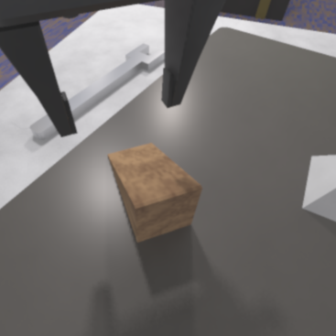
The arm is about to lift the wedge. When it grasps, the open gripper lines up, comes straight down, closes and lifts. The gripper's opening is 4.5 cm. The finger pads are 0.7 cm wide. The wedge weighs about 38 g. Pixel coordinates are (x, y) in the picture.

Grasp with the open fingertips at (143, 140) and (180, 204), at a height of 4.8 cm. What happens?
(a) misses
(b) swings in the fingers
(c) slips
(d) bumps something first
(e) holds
a
